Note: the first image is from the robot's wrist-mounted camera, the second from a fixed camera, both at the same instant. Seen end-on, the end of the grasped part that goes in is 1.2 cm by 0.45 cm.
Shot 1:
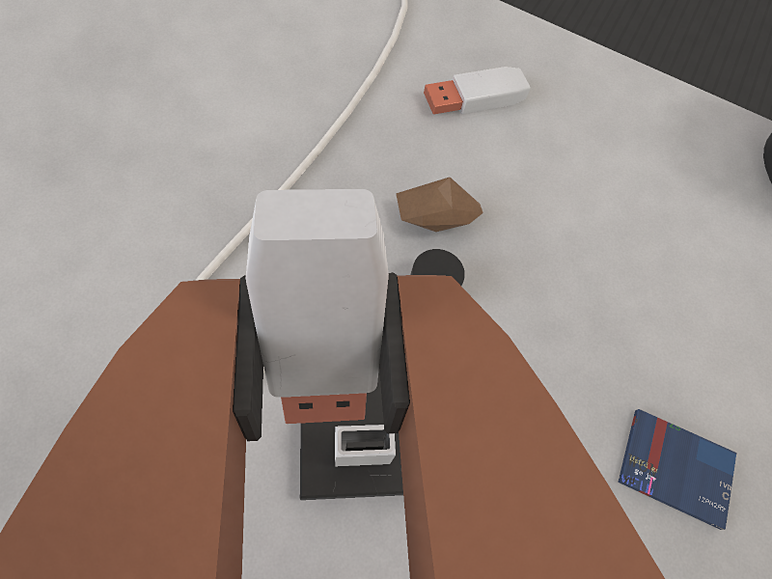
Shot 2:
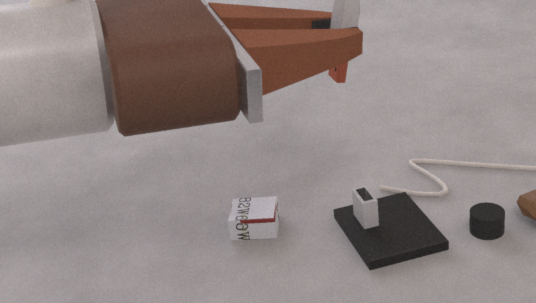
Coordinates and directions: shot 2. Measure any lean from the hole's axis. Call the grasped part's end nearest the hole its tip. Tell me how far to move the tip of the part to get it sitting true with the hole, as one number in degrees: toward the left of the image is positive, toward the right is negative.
-12°

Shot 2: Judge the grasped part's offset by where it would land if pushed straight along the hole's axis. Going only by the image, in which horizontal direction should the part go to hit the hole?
Rightward

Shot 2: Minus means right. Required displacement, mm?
-9.6 mm

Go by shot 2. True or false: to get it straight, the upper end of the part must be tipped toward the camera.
True

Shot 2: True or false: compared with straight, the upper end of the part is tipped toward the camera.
False

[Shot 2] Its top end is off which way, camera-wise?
Away from the camera.

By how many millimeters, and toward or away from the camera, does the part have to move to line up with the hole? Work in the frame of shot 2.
7.5 mm toward the camera.
